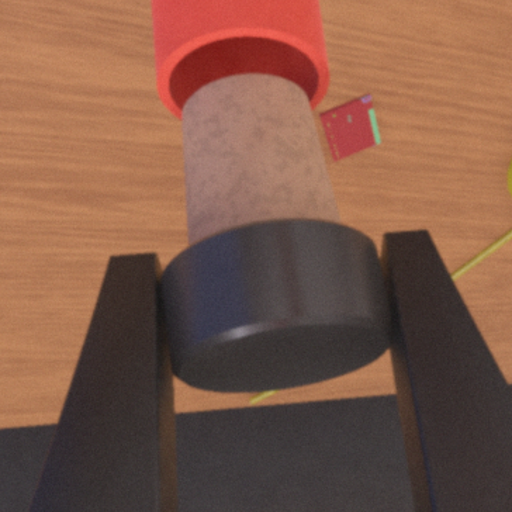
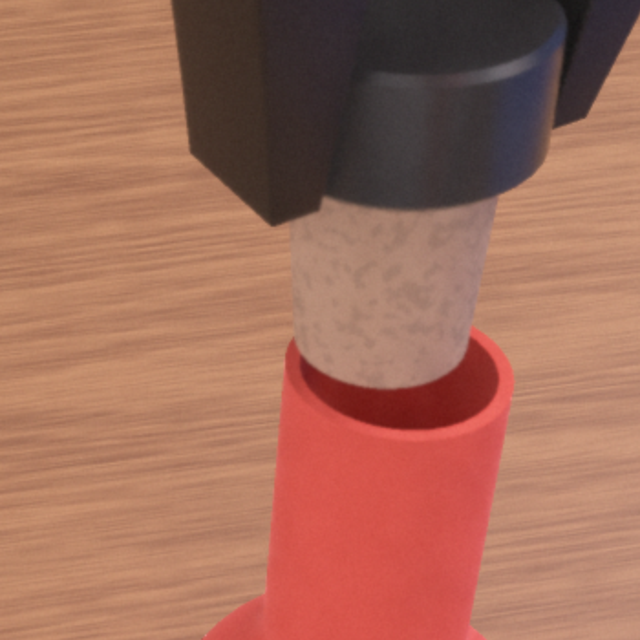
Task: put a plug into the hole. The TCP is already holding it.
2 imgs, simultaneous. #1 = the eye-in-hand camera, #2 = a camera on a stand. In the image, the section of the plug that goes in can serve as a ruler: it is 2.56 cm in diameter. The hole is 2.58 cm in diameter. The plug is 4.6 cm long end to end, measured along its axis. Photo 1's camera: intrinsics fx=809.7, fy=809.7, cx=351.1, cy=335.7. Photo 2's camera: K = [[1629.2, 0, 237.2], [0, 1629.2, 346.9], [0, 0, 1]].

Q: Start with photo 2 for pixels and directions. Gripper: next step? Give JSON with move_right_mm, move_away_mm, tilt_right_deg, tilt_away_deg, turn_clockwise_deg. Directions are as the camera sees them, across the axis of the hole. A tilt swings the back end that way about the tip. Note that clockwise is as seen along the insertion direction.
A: {"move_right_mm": 3.0, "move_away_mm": -3.2, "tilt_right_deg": 2, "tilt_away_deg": 2, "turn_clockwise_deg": 0}
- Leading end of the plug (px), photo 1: (246, 114)
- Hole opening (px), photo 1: (244, 86)
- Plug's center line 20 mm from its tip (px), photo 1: (262, 215)
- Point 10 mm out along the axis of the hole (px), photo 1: (250, 136)
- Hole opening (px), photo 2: (399, 368)
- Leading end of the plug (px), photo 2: (380, 334)
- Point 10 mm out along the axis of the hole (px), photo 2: (407, 303)
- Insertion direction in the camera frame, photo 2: [-0.05, 0.81, 0.58]
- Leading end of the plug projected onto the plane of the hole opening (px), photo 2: (378, 350)
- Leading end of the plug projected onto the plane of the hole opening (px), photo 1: (245, 101)
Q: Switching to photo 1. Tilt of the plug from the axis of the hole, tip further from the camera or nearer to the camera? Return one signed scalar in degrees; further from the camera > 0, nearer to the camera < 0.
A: 0
